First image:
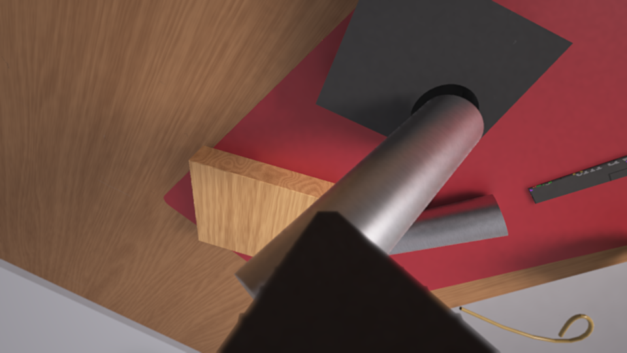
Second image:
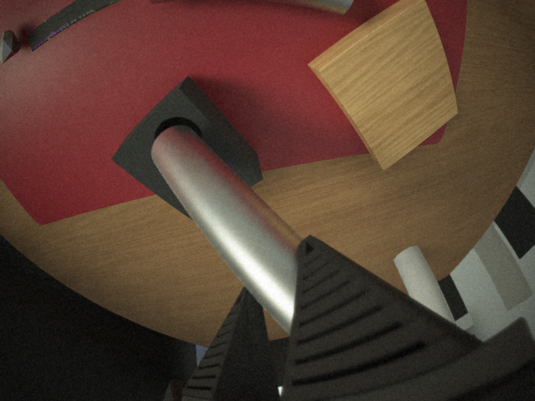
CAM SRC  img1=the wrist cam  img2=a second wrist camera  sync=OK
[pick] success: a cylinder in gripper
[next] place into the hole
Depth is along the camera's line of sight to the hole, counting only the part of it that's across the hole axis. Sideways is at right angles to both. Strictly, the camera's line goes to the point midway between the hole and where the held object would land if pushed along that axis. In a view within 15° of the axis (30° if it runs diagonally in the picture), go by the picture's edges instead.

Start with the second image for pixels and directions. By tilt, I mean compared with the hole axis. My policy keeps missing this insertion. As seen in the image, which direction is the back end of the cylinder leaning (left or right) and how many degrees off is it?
Right, 33.7 degrees
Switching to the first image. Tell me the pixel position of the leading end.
(448, 124)
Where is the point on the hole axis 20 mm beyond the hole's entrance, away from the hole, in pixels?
(451, 134)
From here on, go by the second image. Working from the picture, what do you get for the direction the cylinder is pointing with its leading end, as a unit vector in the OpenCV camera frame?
[-0.66, -0.64, 0.39]
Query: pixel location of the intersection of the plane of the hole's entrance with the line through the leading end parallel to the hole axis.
(177, 139)
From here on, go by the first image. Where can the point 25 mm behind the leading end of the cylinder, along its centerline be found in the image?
(422, 152)
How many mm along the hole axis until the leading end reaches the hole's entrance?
9.9 mm
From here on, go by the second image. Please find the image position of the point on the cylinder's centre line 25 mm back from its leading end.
(194, 172)
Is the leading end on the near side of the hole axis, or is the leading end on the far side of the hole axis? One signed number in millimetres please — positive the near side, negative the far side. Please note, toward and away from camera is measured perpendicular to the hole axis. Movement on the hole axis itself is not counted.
+0.1
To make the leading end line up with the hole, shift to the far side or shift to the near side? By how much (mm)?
Far side, 0.1 mm
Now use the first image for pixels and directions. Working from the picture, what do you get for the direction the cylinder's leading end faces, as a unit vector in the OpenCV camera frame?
[0.69, -0.57, 0.45]
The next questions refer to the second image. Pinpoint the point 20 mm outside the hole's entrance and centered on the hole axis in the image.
(172, 157)
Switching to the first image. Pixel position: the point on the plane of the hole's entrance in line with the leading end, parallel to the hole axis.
(444, 115)
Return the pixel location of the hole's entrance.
(443, 115)
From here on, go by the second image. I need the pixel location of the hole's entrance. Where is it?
(178, 140)
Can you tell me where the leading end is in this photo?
(174, 147)
